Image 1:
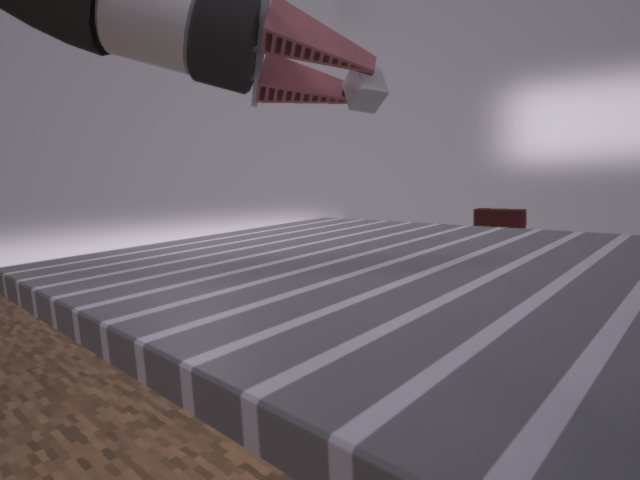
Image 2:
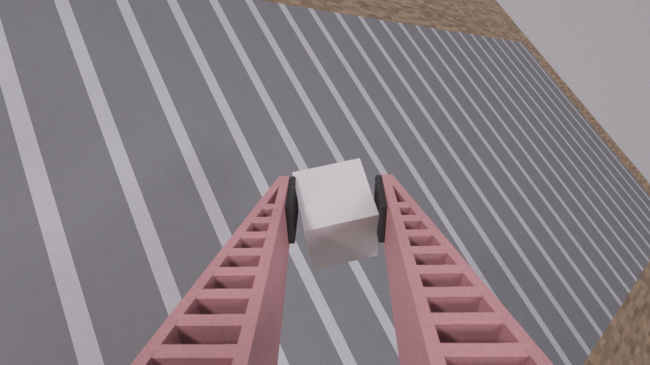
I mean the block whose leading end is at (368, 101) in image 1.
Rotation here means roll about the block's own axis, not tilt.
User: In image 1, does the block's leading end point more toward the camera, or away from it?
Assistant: toward

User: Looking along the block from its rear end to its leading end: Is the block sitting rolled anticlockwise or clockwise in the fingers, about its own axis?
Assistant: anticlockwise
